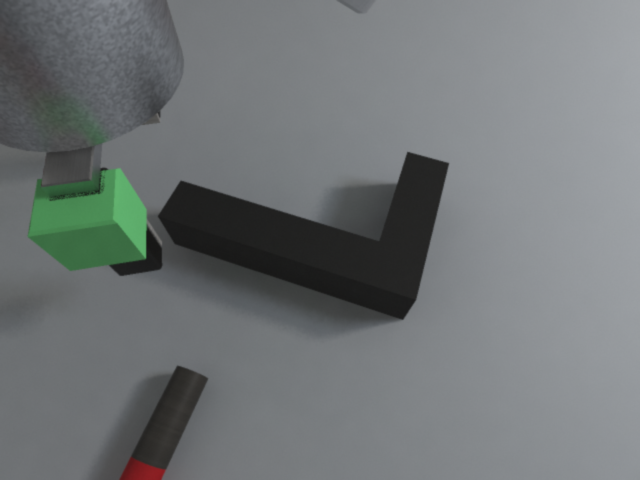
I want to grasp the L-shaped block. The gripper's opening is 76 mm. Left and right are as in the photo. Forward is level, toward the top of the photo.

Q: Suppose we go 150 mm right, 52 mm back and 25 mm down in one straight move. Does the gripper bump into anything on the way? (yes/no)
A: yes
